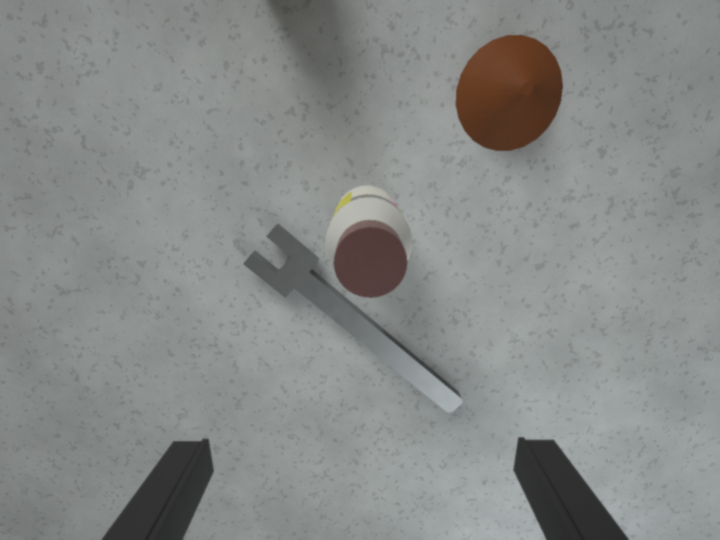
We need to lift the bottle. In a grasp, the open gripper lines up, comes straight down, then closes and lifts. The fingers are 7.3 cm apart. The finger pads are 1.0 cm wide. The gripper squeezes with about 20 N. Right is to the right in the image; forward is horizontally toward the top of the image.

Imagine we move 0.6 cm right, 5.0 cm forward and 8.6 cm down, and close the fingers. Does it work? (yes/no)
no

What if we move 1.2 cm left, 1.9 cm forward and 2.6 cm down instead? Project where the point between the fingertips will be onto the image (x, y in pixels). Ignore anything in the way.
[322, 332]

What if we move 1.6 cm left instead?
[297, 453]

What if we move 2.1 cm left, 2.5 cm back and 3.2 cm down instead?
[300, 438]

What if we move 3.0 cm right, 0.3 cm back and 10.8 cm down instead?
[419, 297]
